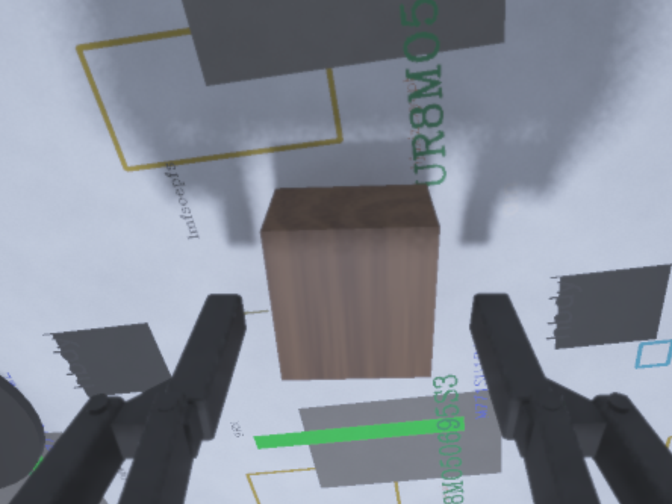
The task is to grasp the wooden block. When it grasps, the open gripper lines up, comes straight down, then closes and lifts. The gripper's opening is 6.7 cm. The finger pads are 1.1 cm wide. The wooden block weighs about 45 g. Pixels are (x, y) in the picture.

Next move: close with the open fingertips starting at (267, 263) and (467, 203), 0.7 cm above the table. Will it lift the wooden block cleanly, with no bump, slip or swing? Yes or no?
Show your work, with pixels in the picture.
Way in: clear.
The fingers overlap it by 2.1 cm from their tips.
Width at the pads: 5.3 cm
Once gripped, the pads press on it about 15° from head-on.
Weight: about 45 g
Center of mass: (353, 283), 1.3 cm horizontally from the middle of where it's gripped
The pads can hold that.
Answer: Yes
